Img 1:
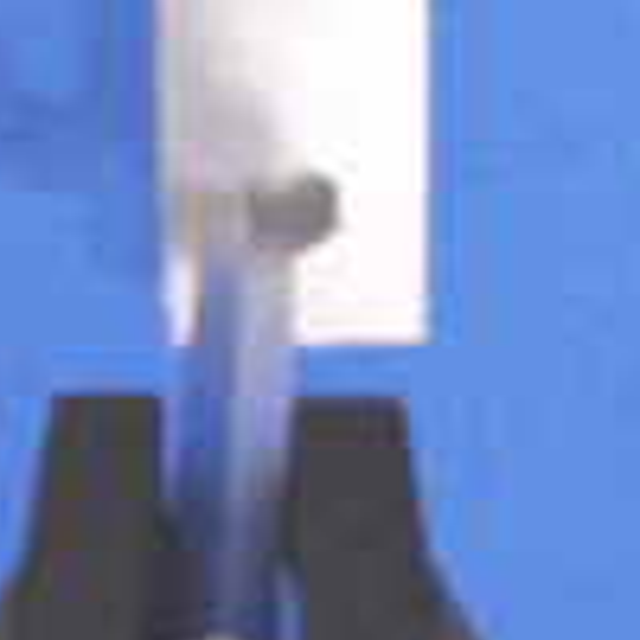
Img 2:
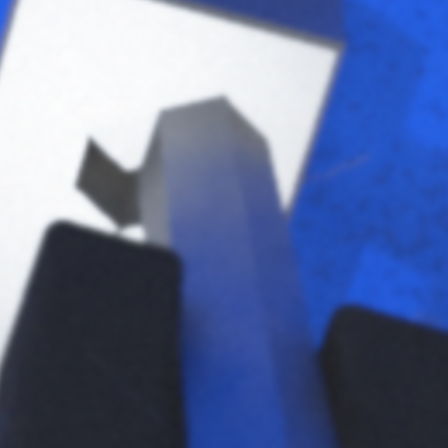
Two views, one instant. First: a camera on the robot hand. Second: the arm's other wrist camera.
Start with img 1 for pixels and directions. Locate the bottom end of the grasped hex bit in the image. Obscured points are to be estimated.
[248, 252]

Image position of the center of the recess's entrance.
[292, 209]

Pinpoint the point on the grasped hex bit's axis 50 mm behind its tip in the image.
[223, 592]

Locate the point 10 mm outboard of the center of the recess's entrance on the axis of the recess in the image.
[295, 250]

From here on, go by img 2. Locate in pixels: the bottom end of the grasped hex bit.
[203, 152]

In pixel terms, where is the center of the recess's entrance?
[137, 172]

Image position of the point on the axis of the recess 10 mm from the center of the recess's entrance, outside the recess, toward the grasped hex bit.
[131, 230]

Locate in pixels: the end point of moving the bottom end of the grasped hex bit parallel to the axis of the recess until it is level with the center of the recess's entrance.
[203, 144]

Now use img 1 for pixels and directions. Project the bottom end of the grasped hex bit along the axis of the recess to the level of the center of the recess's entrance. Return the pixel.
[248, 246]

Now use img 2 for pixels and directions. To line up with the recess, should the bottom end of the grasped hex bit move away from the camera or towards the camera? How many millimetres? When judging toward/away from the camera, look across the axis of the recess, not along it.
away, 2.6 mm

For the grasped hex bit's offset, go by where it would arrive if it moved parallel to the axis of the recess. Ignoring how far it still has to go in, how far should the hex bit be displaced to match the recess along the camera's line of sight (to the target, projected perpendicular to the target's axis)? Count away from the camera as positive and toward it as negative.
+2.6 mm

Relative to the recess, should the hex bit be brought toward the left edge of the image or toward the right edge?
It should be brought toward the left edge.

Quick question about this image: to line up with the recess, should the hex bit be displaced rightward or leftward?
It should be displaced leftward.

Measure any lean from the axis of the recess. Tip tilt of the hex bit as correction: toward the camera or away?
As correction, the tip should be tilted 5° toward the camera.

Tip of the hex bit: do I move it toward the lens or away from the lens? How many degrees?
Toward the lens, 5°

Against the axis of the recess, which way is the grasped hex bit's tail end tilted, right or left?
right

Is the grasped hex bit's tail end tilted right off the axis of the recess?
yes

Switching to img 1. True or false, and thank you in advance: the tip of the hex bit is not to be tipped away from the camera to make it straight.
False
